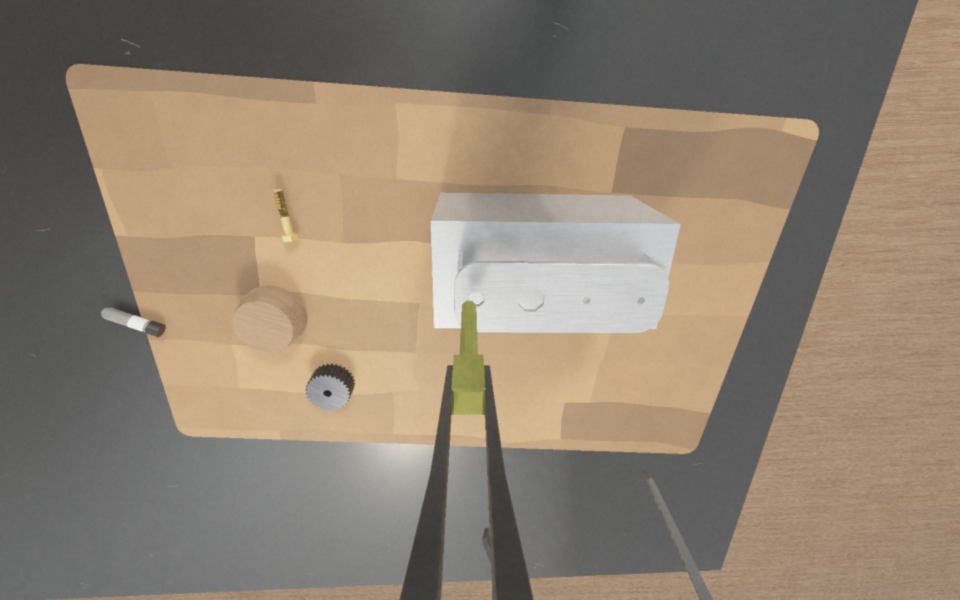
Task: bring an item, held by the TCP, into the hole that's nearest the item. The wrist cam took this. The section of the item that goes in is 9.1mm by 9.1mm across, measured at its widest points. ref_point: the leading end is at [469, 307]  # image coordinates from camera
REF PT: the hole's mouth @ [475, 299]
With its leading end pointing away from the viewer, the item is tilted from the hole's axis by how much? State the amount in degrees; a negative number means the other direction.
0
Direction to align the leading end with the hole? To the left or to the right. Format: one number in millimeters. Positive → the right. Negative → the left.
+4
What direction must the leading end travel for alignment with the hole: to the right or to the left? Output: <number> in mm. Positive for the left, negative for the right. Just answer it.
-4
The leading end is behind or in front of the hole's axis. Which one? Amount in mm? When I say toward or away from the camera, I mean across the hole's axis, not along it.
Behind, 1 mm
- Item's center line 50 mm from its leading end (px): [468, 351]
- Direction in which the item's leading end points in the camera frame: [-0.02, -0.43, 0.90]
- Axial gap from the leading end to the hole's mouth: 9 mm
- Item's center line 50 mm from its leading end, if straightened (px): [468, 351]
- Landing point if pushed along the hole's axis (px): [469, 300]
